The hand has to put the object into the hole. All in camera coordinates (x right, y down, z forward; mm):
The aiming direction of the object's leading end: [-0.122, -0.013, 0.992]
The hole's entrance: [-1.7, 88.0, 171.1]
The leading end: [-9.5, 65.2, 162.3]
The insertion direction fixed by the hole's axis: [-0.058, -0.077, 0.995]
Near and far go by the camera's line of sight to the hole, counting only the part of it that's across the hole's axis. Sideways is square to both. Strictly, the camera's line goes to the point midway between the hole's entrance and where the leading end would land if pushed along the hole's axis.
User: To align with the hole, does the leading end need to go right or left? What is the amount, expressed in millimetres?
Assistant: 7.2 mm right

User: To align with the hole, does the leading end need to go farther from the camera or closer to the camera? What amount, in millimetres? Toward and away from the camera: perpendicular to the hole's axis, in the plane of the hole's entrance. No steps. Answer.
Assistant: 23.7 mm farther

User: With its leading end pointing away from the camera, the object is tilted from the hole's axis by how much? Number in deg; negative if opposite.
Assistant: 3.5

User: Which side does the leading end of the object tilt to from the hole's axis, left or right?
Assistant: left
